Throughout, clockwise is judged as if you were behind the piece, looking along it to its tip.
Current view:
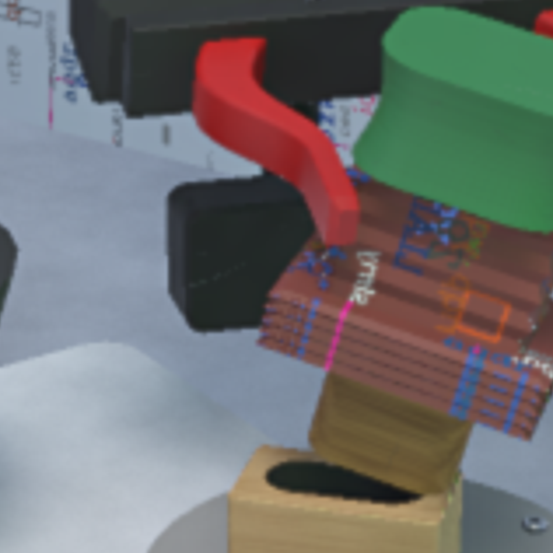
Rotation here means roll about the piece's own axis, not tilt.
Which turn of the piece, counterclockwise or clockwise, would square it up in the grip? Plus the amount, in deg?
Counterclockwise, 32°
